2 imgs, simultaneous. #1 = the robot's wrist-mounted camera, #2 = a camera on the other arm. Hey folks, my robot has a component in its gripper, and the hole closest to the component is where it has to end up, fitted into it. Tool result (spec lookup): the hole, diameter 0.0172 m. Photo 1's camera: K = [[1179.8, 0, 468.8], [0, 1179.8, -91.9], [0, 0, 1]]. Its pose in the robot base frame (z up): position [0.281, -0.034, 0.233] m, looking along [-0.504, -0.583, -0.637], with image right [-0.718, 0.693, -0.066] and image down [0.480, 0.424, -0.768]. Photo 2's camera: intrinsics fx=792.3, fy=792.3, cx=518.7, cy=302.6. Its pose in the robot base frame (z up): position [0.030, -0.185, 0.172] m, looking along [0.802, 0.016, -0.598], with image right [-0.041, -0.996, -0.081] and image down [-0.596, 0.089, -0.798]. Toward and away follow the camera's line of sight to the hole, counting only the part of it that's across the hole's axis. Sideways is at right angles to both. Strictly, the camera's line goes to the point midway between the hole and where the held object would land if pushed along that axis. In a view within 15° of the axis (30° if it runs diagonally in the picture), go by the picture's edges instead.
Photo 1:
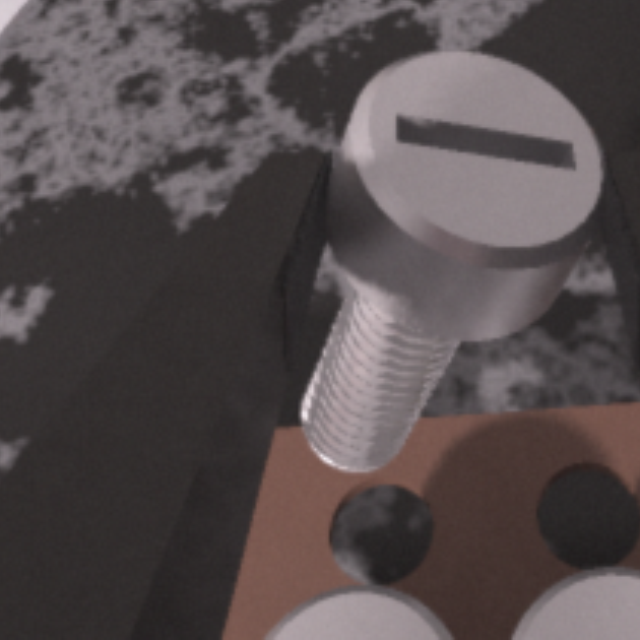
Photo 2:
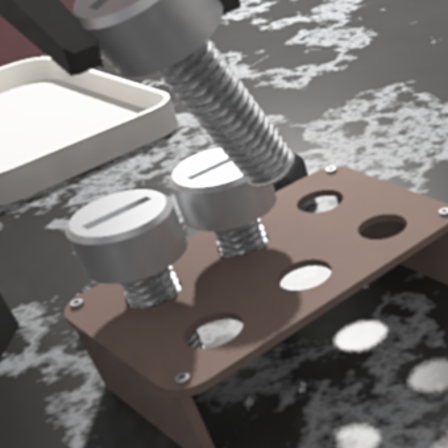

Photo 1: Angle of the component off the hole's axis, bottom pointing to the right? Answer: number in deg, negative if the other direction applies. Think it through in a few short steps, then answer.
Bottom at (354,420)
50 mm back along its center line: (454,210)
If it were straight, that would be at (299,207)
The difference has a component of 149.2 px to the right
At about 8.64 px/mm, that's 149.2 / 8.64 = 17.3 mm
Its top leans asin(17.3 / 50) = 20° that way, so its bottom points to the left
Answer: -20
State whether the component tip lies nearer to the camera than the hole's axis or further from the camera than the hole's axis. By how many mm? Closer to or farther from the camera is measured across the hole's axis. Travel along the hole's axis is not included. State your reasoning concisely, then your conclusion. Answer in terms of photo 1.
Photo 1: bottom at (354,420), hole at (381,529)
Photo 2: bottom at (270,168), hole at (304,274)
Let g be the gap along the axis, d the offset away from photo 1's camera, and s the offset to the right in photo 1
s ≈ 0.2 mm
In photo 1 it looks 14.5 mm out along the axis: 0.4 g + 0.92 d = 14.5
In photo 2 it looks 32.2 mm out along the axis: 0.85 g - 0.37 d - 0.38 s = 32.2
Solving: g = 37.7 mm, d = -0.6 mm
Answer: nearer, 0.6 mm
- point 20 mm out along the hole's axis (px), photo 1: (366,472)
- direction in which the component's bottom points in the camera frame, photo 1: [-0.29, 0.75, 0.59]
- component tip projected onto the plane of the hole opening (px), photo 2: (302,274)
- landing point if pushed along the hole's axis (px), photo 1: (383,533)
